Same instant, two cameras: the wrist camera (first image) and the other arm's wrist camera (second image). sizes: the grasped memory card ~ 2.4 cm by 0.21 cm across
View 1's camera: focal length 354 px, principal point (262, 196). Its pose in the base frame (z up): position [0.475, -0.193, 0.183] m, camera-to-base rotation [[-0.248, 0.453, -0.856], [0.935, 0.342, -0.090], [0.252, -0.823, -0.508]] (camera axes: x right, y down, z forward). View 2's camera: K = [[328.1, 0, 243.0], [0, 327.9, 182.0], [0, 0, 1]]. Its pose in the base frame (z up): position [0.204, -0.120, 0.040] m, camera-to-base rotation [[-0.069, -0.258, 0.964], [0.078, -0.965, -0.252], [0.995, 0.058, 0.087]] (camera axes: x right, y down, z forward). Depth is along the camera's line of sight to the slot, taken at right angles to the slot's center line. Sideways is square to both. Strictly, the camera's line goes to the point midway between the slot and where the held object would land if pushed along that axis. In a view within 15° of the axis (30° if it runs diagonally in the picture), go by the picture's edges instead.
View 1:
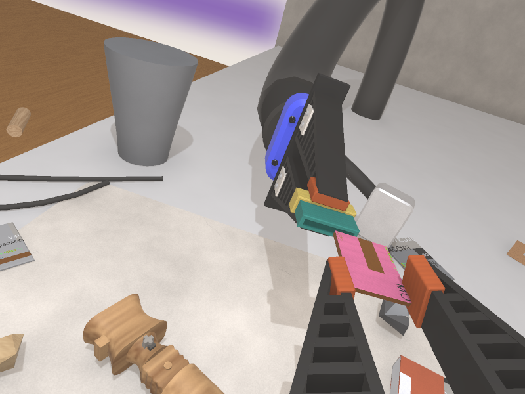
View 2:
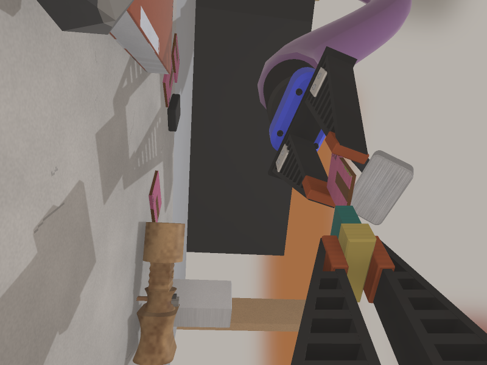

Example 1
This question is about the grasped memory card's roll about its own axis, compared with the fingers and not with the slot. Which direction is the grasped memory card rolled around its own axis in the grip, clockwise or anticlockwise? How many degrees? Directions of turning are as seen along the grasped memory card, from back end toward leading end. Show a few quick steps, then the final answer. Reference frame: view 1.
Across its leading end, its midline runs from (333, 232) to (385, 247)
Square in the fingers, that would run from (331, 240) to (388, 240)
So it's rolled about 20° clockwise
Final answer: Clockwise, 20°
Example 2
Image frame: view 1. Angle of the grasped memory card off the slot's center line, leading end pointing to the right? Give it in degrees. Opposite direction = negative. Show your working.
Leading end at (359, 240)
30 mm back along its center line: (378, 292)
If it were straight, that would be at (381, 291)
The difference has a component of 3.5 px to the left
At about 2.93 px/mm, that's 3.5 / 2.93 = 1.2 mm
Its back end leans asin(1.2 / 30) = 2° that way, so its leading end points to the right
Final answer: 2
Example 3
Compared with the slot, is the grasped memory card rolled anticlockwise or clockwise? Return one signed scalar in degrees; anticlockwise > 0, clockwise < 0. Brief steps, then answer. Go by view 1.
Across its leading end, its midline runs from (333, 232) to (385, 247)
Matched to the slot, that would run from (334, 232) to (385, 248)
So it's rolled about 0°
Final answer: 0
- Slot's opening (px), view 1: (328, 229)
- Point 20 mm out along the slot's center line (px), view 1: (337, 256)
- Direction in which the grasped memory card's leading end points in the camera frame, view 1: [0.02, -0.50, 0.86]
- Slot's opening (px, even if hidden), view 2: (338, 232)
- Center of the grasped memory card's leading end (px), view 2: (349, 198)
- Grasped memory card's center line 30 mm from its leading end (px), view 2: (332, 170)
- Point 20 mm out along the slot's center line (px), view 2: (328, 206)
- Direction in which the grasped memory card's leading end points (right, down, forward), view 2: [0.03, 0.47, -0.88]
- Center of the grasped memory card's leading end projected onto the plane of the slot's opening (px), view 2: (359, 218)
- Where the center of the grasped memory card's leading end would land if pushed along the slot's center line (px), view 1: (351, 220)
